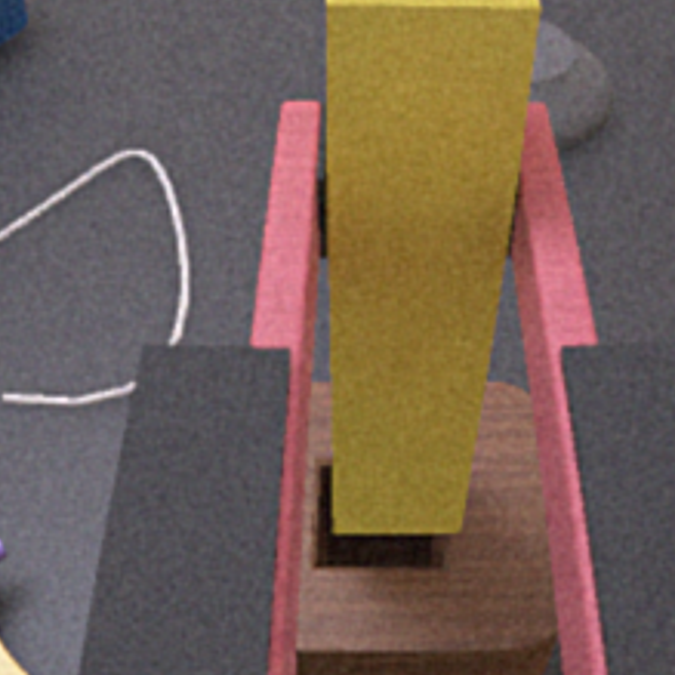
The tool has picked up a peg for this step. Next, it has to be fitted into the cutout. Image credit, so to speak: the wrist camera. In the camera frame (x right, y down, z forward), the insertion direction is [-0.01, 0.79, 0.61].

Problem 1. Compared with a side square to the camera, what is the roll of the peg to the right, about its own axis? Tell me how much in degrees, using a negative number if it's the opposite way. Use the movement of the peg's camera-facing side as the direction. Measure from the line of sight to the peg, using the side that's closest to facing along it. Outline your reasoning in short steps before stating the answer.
Across its tip, its midline runs from (340,484) to (450,483)
Square to the camera, that would run from (340,480) to (450,487)
So it's rolled about 5° to the right
So: 5
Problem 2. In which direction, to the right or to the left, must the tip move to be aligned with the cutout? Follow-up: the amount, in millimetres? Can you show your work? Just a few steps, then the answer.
Tip at (395,484), cutout at (379,513)
Gap along the axis ≈ 11.2 mm
Pushed straight in, it lands at (394,513)
Its miss has a component of 15.0 px to the right
Scale that way ≈ 4.98 px/mm
Offset = 15.0 / 4.98 = 3.0 mm
So: 3.0 mm left
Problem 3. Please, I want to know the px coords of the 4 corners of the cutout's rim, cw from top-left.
(319,462), (439,462), (444,566), (314,566)
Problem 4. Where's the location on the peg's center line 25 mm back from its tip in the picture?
(400,407)
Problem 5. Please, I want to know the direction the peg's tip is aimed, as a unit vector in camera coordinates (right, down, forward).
[-0.02, 0.79, 0.62]
